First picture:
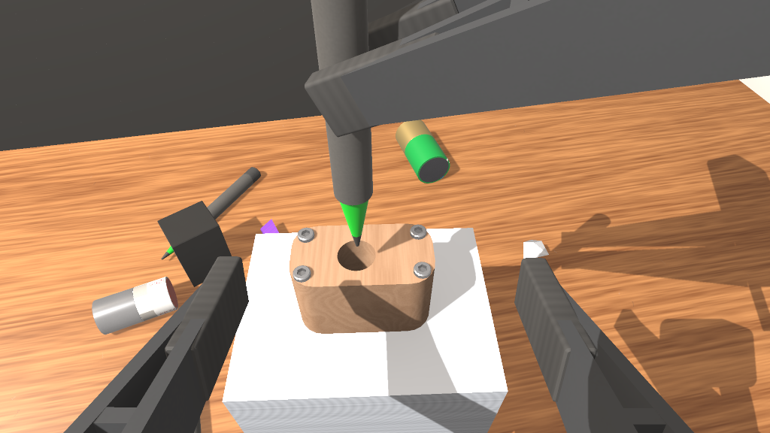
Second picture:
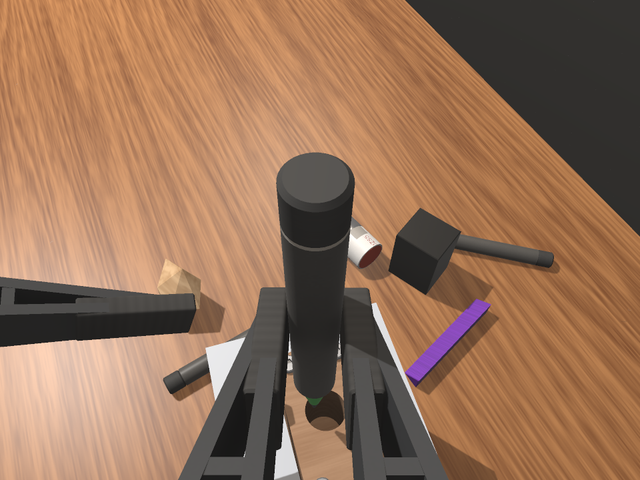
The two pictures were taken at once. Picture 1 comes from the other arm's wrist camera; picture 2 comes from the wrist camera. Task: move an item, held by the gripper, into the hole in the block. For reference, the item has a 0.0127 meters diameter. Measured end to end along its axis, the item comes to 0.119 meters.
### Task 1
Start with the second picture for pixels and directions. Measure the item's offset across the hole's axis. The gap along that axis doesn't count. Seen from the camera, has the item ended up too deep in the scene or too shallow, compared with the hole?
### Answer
Too shallow
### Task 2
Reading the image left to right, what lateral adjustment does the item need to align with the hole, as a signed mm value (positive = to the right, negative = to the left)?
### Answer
+4.1 mm
